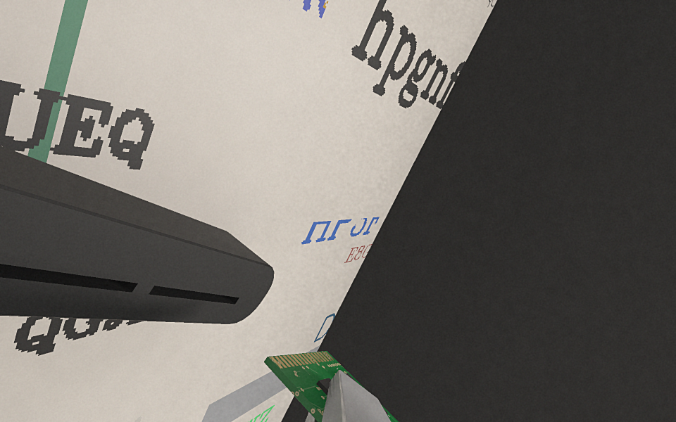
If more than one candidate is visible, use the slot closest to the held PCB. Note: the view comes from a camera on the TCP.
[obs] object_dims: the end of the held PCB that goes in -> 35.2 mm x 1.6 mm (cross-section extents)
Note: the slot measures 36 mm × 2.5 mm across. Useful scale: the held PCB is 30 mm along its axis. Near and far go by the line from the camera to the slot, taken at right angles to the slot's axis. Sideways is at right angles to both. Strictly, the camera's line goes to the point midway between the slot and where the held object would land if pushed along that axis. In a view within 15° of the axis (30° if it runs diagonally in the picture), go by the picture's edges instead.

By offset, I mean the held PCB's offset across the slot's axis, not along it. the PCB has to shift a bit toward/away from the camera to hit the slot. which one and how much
toward, 6.5 mm

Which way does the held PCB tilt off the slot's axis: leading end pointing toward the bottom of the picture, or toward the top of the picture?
Up

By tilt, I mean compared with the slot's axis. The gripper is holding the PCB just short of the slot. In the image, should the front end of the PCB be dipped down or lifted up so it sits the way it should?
down

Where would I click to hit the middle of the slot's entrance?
x=200, y=296

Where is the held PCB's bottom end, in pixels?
x=299, y=355

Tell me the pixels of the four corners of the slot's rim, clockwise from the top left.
x=154, y=285, x=239, y=297, x=235, y=304, x=148, y=294

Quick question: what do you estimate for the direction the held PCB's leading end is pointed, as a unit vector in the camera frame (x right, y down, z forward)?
[-0.71, -0.55, 0.43]

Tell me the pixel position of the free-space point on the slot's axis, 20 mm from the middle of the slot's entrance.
x=248, y=342

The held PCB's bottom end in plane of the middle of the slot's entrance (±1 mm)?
No

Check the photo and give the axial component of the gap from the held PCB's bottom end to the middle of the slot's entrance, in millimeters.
30.3

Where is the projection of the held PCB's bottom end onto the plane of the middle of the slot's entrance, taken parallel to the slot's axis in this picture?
x=224, y=288

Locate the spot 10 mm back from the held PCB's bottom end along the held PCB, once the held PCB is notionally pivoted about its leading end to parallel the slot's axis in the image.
x=327, y=380
